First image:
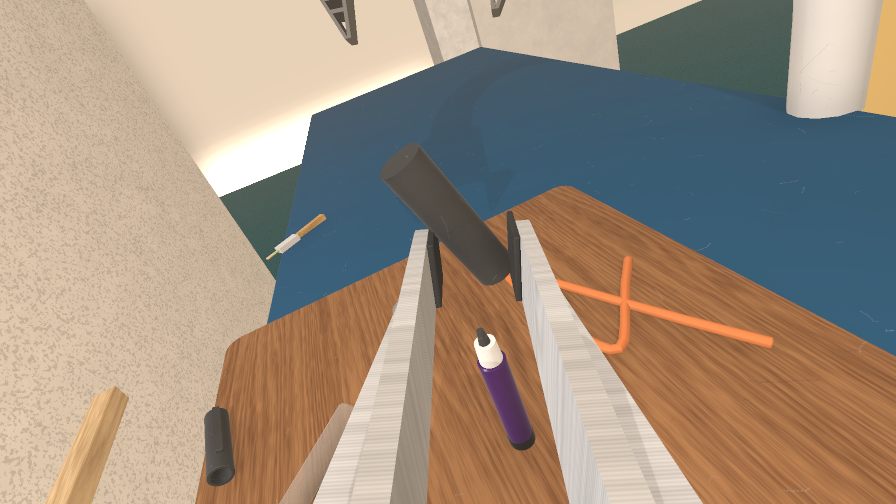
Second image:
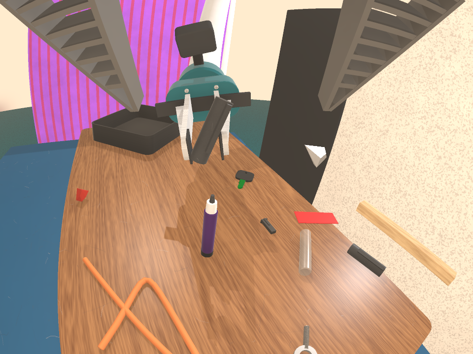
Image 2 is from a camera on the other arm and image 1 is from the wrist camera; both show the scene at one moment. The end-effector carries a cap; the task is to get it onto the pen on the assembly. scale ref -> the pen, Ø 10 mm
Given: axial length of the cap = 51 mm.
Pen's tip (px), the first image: (479, 330)
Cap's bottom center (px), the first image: (496, 269)
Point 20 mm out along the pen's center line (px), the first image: (464, 292)
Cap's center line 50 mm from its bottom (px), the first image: (401, 163)
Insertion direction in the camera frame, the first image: [0.32, 0.80, 0.51]
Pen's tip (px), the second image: (212, 195)
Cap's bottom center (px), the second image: (198, 160)
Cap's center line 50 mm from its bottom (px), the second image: (224, 101)
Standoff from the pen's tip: 30 mm
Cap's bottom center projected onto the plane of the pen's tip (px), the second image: (195, 191)
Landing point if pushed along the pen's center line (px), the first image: (516, 330)

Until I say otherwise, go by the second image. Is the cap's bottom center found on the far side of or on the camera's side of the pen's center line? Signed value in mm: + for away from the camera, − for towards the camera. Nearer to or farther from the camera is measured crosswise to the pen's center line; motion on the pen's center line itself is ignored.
4

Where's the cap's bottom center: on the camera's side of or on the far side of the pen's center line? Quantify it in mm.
Far side, 4 mm

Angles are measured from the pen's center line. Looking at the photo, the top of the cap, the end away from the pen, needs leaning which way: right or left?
left

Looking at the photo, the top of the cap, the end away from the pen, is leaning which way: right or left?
right

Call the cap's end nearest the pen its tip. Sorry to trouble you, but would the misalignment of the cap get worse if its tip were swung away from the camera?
No

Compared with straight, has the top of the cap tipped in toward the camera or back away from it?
It has tipped 8 degrees back away from the camera.

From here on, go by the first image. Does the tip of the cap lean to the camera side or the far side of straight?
It leans to the far side, by 4°.

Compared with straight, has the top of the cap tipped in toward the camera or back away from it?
It has tipped 4 degrees in toward the camera.
